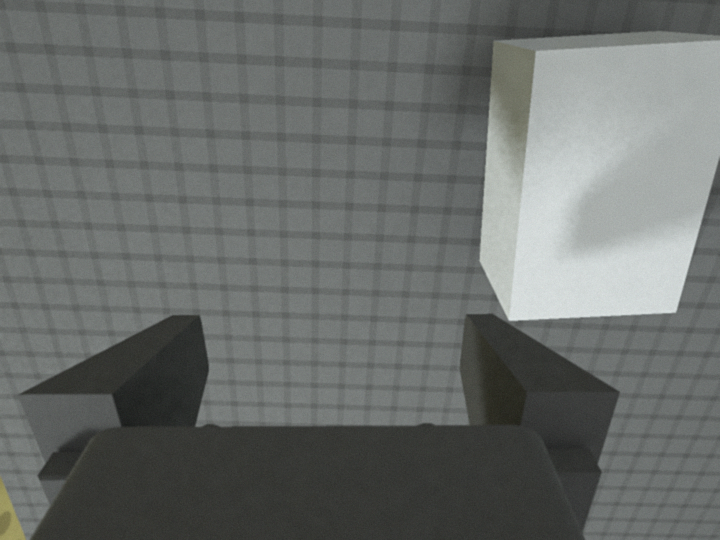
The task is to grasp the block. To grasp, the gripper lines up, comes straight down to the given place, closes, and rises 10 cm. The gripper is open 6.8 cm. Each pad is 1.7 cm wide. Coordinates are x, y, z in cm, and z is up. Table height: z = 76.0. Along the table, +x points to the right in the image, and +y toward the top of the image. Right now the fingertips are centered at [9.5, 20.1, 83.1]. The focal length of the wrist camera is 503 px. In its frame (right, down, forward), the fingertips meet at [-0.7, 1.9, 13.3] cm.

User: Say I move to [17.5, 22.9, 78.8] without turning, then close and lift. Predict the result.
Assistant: It's held firmly, and lifts cleanly.
